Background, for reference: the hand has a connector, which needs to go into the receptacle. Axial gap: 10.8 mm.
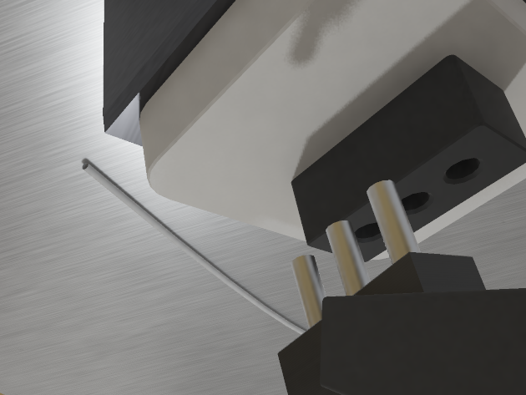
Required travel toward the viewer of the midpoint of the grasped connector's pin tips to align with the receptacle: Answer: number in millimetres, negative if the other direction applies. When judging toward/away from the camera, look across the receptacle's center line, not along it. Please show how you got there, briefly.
Leading end at [338, 227], receptacle at [414, 203]
Gap along the axis ≈ 10.8 mm
Pushed straight in, it lands at [324, 178]
Its miss has a component of 53.1 px toward the viewer
Scale that way ≈ 2.67 px/mm
Offset = 53.1 / 2.67 = 19.9 mm
Answer: -19.9
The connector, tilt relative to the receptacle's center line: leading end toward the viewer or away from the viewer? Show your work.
Leading end at [338, 227]
10 mm back along its center line: [354, 277]
If it were straight, that would be at [353, 276]
The difference has a component of 1.1 px away from the viewer
At about 2.49 px/mm, that's 1.1 / 2.49 = 0.4 mm
Its rear end leans asin(0.4 / 10) = 2° that way, so its leading end points toward the viewer
Answer: toward
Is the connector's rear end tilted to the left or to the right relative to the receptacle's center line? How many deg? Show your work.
Leading end at [338, 227]
10 mm back along its center line: [354, 277]
If it were straight, that would be at [353, 276]
The difference has a component of 1.4 px to the right
At about 5.93 px/mm, that's 1.4 / 5.93 = 0.2 mm
Its rear end leans asin(0.2 / 10) = 1° that way, so its leading end points to the left
Answer: 1° right
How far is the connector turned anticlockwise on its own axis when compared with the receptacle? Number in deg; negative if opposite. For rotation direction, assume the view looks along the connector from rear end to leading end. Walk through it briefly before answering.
Across its leading end, its midline runs from [329, 226] to [348, 228]
Matched to the receptacle, that would run from [330, 225] to [346, 229]
So it's rolled about 12° anticlockwise
Answer: 12
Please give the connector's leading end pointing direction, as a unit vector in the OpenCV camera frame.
[-0.22, -0.88, 0.41]
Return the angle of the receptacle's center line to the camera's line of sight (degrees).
61
